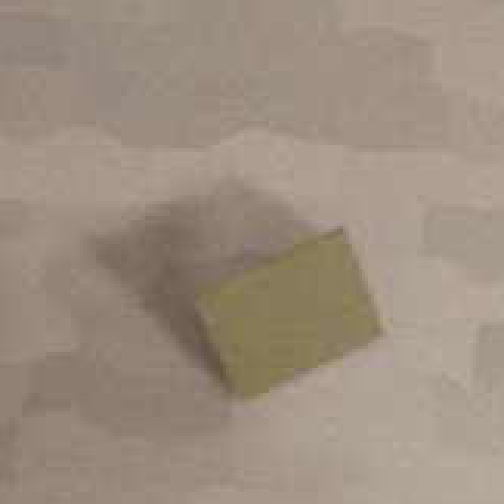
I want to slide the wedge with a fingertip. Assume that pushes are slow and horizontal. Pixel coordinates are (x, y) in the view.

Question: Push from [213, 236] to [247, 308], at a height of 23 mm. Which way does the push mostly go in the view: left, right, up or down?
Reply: down

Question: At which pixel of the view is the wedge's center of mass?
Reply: [285, 305]

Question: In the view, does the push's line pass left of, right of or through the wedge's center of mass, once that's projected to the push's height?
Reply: Left of it

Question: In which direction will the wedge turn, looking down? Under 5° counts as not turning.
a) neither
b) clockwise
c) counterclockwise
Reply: c
